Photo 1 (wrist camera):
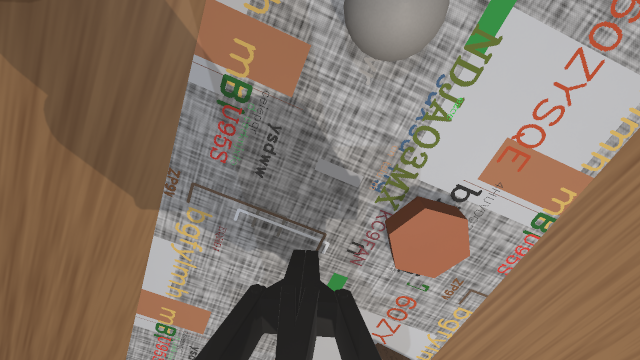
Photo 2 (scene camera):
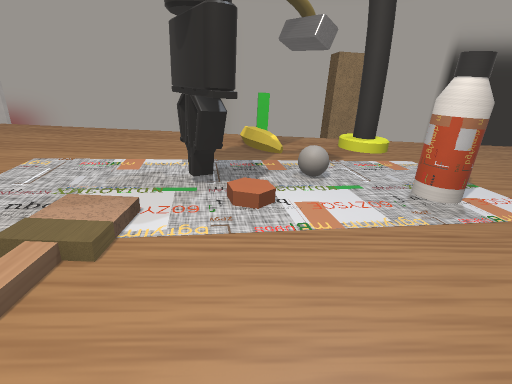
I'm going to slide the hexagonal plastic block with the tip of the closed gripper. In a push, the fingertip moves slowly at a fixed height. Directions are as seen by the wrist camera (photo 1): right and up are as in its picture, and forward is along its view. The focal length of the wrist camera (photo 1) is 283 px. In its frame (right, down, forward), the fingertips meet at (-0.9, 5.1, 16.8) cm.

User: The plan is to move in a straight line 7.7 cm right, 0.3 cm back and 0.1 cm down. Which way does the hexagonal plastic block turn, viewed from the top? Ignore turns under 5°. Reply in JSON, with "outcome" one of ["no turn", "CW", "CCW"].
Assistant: {"outcome": "CCW"}

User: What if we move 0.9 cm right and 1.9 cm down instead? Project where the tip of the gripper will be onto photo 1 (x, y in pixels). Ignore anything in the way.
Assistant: (320, 297)

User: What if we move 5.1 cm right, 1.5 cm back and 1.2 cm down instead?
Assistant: (399, 296)
